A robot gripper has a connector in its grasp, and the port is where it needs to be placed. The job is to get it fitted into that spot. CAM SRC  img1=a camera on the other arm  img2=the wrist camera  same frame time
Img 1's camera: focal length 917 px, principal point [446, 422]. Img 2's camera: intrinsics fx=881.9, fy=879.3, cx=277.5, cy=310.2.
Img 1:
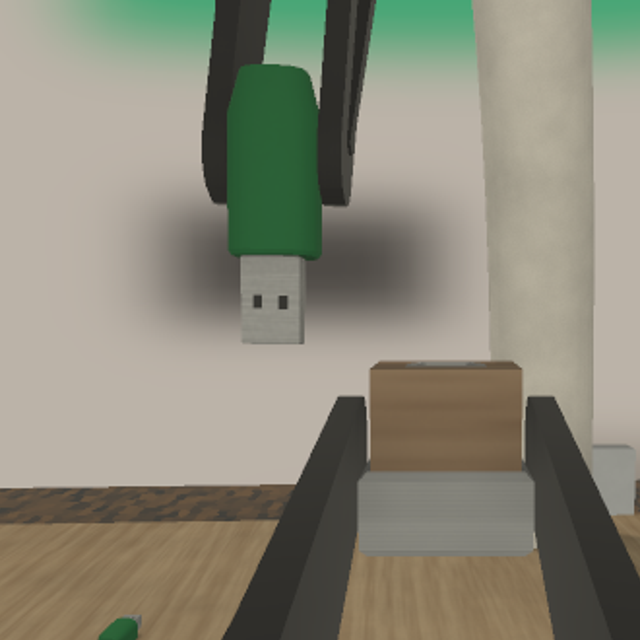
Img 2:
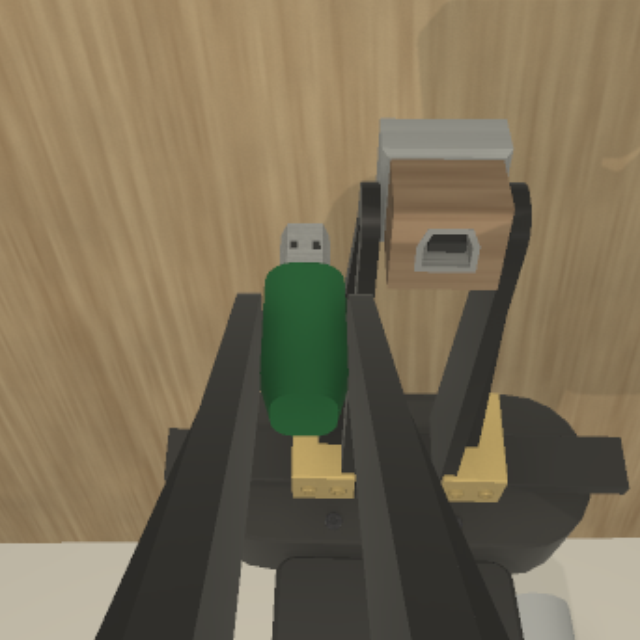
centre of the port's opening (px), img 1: [446, 364]
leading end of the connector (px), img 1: [275, 343]
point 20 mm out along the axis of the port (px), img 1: [446, 213]
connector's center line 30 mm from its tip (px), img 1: [275, 124]
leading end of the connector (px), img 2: [305, 239]
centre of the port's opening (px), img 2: [447, 251]
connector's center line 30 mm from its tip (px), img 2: [304, 378]
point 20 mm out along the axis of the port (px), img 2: [459, 339]
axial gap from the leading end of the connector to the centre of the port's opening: 2.6 mm
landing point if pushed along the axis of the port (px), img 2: [305, 228]
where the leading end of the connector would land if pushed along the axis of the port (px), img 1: [276, 362]

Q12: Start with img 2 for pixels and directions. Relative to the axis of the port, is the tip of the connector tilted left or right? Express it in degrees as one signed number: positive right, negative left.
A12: -1

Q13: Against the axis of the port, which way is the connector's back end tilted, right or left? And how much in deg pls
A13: right, 1°

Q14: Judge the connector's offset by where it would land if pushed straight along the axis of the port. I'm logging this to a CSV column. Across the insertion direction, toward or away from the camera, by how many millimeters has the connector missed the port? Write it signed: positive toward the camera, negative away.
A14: 6.9

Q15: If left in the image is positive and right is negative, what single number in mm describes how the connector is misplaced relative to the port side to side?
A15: +23.4 mm

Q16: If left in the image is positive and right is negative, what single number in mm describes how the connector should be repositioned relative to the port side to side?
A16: -23.4 mm

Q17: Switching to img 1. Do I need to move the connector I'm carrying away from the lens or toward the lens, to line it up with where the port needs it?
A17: I need to move it toward the lens.

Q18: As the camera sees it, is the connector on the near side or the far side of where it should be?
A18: the far side
